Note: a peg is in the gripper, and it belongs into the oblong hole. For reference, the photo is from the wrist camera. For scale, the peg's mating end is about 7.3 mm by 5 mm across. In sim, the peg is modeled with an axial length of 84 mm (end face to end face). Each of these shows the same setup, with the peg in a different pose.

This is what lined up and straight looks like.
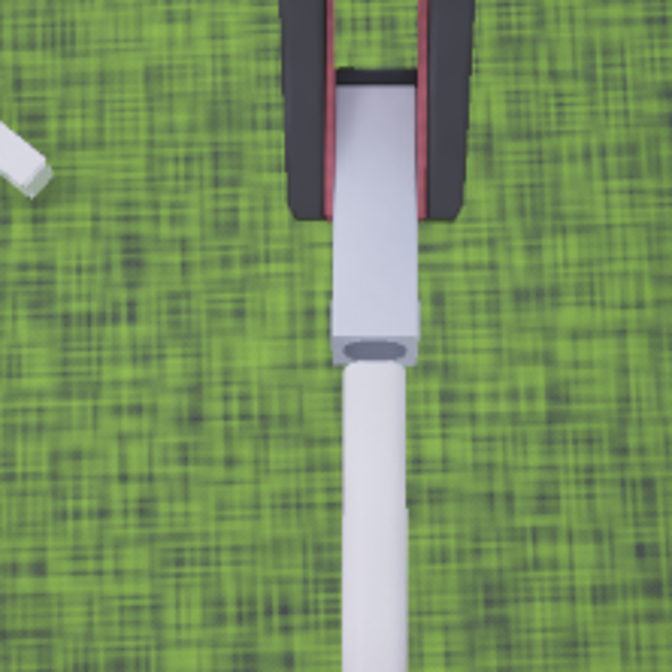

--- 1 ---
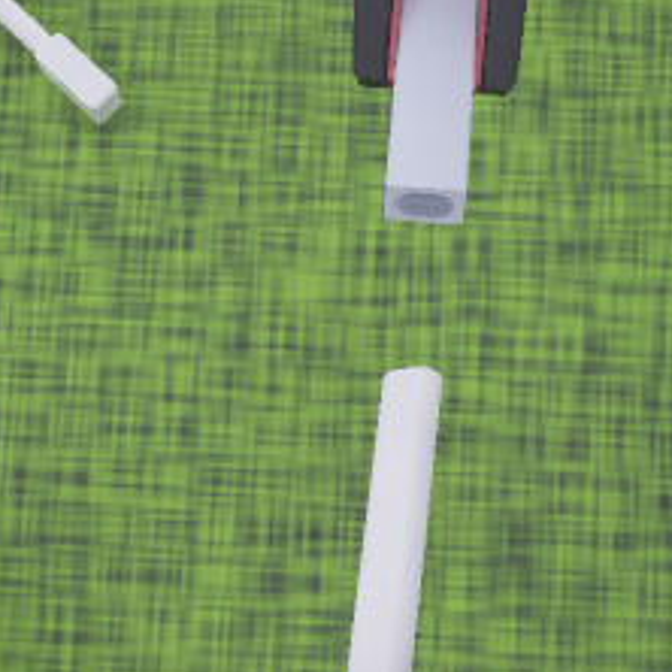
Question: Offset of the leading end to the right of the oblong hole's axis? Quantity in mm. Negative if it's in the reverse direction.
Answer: 0.1
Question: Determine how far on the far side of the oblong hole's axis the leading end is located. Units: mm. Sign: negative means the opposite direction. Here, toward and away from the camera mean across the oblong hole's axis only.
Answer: -2.2
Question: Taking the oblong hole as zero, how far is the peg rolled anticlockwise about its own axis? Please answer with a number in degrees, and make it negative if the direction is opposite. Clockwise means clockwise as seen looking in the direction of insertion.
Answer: 29.0
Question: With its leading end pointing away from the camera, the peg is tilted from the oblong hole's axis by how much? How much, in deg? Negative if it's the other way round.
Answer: 2.2
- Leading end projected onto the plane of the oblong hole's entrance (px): (426, 195)
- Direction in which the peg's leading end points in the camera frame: [0.12, -0.93, 0.34]

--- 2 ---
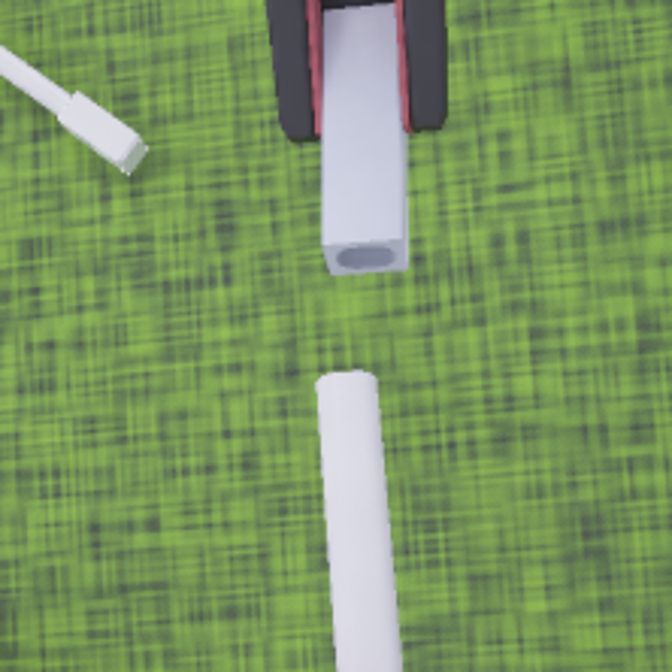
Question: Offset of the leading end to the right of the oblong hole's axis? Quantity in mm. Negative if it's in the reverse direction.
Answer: -2.5
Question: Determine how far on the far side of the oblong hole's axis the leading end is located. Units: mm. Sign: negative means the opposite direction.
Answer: -1.0
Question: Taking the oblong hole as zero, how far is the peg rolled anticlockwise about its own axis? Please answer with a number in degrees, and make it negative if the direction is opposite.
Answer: -8.4
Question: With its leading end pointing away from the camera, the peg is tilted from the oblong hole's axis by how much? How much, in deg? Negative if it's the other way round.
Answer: 5.4
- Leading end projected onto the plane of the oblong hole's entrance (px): (346, 253)
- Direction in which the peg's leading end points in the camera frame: [-0.07, -0.93, 0.37]

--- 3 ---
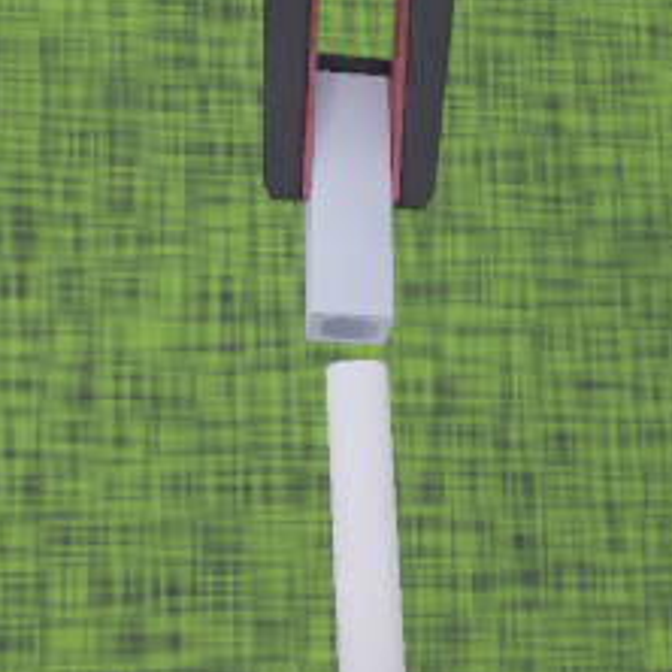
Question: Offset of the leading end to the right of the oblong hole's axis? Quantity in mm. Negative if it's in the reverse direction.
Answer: 0.9
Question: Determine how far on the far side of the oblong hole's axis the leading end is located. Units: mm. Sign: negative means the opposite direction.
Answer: -4.8
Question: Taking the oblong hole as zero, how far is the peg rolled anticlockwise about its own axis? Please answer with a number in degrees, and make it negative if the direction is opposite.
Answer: 8.0
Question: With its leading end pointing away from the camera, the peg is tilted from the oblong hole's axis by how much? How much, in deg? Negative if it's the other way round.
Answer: -0.4
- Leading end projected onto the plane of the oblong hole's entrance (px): (356, 310)
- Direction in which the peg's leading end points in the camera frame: [-0.05, -0.96, 0.29]

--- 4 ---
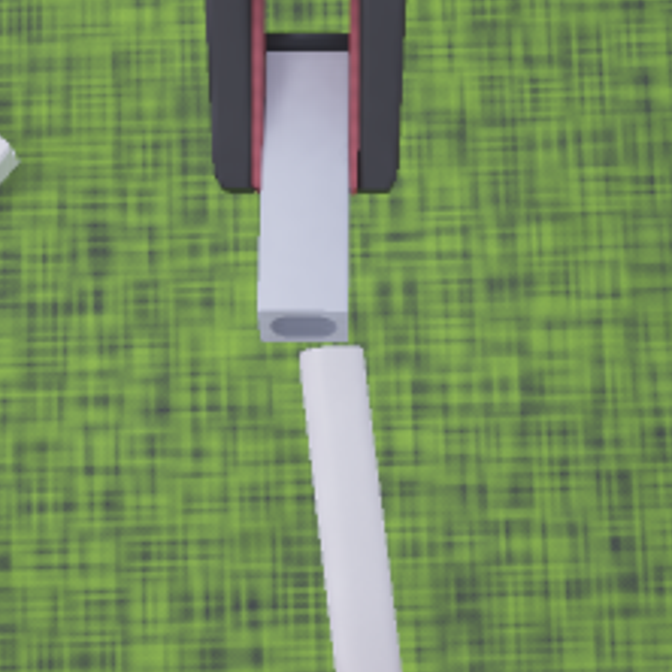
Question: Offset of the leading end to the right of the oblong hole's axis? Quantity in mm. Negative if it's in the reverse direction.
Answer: 3.1
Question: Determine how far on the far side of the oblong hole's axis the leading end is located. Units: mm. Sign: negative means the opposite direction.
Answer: -1.7
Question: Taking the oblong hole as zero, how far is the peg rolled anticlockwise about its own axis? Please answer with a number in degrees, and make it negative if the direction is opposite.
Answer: -13.8
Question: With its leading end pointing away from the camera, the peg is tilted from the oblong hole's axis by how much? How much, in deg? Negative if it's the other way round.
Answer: -11.6
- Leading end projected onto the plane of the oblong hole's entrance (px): (331, 320)
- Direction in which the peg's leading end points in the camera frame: [-0.12, -0.99, 0.10]

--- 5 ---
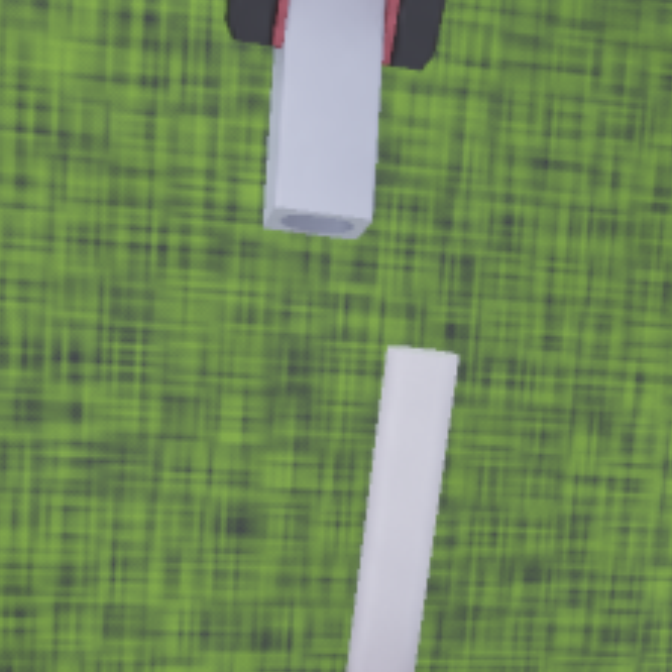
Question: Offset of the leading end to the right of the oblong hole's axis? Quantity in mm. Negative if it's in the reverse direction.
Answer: 11.7
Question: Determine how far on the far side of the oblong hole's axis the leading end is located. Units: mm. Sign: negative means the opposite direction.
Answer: -3.1
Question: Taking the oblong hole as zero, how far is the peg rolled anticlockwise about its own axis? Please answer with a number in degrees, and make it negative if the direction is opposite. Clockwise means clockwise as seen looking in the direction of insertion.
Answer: 11.2
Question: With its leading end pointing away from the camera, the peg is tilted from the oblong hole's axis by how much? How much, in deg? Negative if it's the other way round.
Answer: -18.3
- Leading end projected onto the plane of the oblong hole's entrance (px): (430, 221)
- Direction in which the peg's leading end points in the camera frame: [0.12, -0.96, -0.27]

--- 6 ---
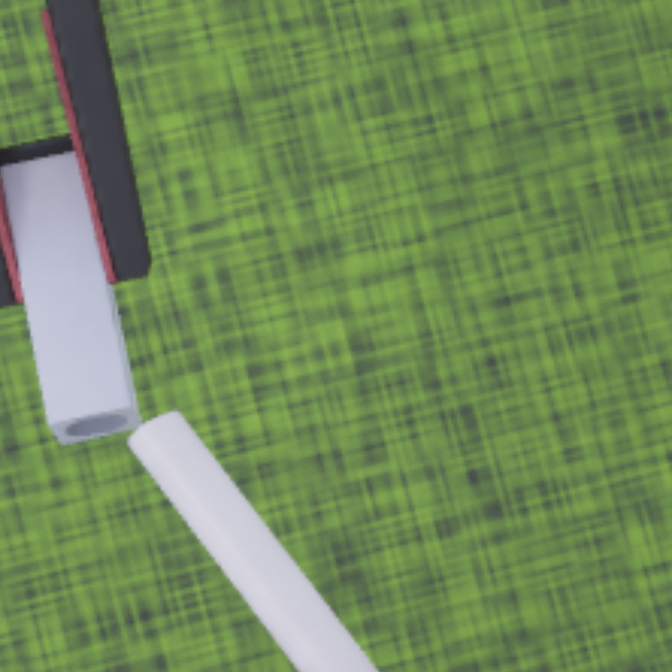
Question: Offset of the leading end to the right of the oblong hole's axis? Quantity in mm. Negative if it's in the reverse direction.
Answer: 6.5
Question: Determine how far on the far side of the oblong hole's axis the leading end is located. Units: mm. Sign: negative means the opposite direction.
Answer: -8.0
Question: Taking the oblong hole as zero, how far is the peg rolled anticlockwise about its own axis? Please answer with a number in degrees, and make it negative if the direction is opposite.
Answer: -30.4
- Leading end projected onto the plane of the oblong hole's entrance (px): (146, 391)
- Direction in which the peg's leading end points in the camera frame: [-0.61, -0.78, 0.17]
